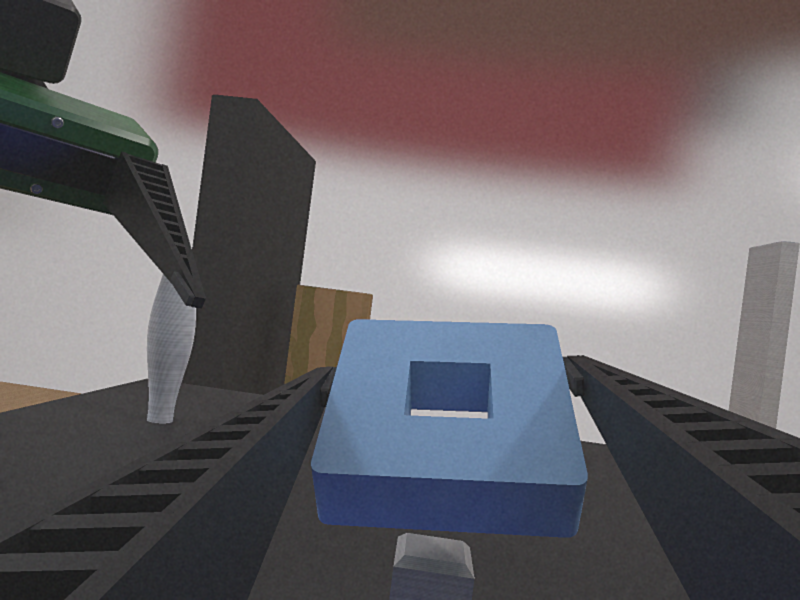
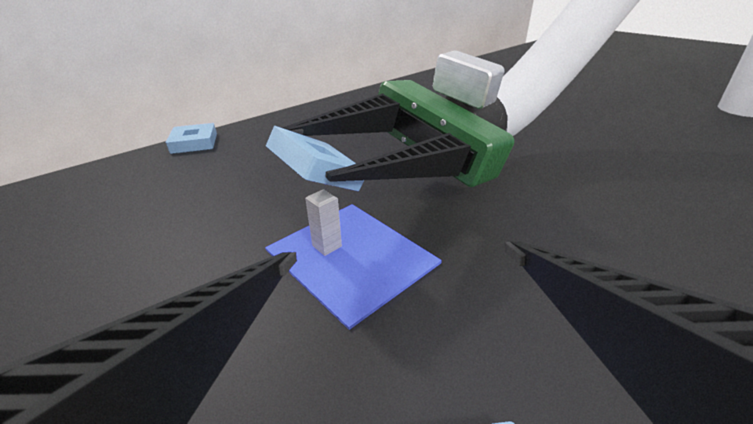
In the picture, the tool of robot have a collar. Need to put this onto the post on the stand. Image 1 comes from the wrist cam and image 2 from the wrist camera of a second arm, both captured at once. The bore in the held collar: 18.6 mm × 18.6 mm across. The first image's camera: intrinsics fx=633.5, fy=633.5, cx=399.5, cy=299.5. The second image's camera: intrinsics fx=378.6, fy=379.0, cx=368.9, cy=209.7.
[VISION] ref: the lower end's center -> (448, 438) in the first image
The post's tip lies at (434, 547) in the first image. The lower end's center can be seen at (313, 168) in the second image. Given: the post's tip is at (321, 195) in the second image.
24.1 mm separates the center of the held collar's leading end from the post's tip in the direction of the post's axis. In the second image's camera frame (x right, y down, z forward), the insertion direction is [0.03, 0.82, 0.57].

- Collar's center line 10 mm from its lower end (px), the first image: (449, 405)
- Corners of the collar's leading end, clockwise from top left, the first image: (354, 365), (549, 371), (579, 539), (315, 524)
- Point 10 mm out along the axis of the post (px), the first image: (440, 503)
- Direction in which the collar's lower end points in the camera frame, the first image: [0.03, 0.85, 0.53]
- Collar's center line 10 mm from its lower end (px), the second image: (319, 156)
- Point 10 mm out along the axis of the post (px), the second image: (319, 184)
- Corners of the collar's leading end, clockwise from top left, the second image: (264, 145), (319, 160), (360, 191), (305, 179)
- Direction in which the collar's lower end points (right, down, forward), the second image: [-0.45, 0.86, 0.25]
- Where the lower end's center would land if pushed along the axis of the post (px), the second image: (316, 197)
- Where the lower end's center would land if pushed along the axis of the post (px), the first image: (435, 541)
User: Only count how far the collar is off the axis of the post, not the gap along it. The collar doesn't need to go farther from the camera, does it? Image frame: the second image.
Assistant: Yes, it does.
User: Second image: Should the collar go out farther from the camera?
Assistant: Yes
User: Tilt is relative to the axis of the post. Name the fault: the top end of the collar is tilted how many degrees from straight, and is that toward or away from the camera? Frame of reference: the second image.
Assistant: 13 degrees away from the camera
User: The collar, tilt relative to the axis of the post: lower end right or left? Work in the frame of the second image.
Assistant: Left
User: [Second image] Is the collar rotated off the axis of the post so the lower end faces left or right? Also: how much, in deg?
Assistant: 31° left
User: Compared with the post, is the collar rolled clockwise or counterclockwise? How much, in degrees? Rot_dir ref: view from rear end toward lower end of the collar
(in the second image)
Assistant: 0°
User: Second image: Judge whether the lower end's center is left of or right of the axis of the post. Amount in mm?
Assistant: 3.4 mm left
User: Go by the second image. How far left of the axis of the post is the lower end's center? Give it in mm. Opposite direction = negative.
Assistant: 3.4
